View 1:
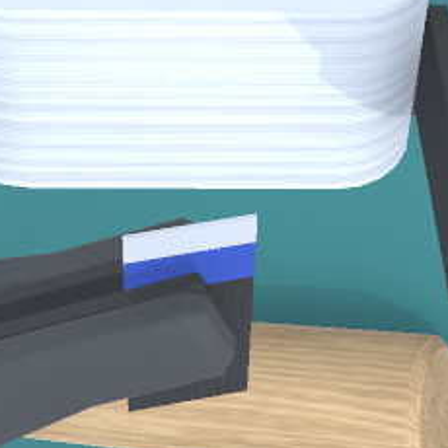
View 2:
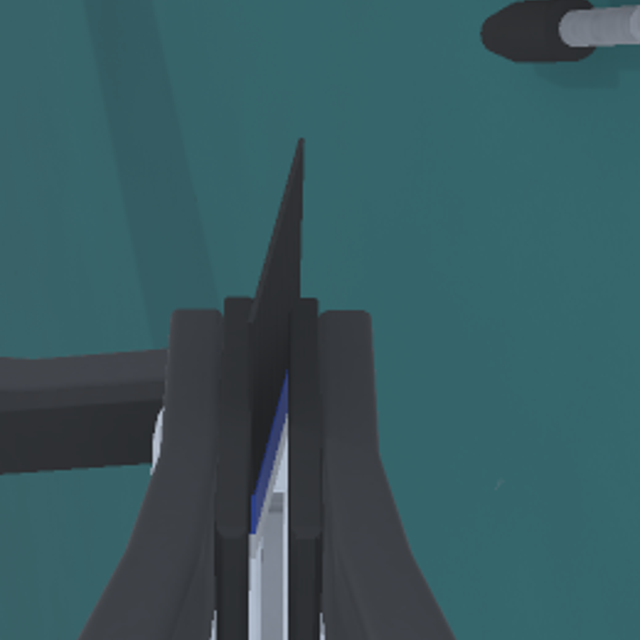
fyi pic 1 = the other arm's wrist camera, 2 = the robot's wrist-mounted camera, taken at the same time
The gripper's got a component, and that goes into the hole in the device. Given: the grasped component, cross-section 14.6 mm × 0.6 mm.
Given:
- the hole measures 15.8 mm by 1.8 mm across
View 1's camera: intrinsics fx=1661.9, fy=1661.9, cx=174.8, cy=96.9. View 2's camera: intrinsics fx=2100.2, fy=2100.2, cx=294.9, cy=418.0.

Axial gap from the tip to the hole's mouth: 16.2 mm
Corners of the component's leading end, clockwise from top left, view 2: (290, 394), (298, 395), (255, 558), (247, 557)
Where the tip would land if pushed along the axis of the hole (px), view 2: (272, 568)
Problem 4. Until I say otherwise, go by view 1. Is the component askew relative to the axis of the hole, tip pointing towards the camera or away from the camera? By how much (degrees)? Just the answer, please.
0 deg
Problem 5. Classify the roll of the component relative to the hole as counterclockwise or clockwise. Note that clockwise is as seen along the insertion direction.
Clockwise
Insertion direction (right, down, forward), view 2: [-0.02, 0.50, 0.86]
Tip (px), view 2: (273, 474)
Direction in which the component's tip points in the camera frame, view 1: [0.00, -0.70, -0.72]
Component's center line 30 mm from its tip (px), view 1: (188, 388)
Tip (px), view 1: (190, 226)
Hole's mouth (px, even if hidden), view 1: (185, 121)
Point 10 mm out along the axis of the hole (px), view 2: (273, 519)
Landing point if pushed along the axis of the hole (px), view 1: (191, 121)
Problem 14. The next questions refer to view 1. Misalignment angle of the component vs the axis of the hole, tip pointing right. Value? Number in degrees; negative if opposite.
0
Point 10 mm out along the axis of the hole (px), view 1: (184, 187)
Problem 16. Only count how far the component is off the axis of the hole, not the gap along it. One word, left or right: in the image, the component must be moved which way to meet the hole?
left
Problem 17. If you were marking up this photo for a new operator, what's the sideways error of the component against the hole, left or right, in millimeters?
Right, 0.6 mm
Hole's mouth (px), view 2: (272, 575)
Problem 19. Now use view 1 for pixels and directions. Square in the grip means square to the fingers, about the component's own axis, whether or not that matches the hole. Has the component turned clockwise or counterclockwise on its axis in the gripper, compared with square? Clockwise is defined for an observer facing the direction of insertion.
Clockwise
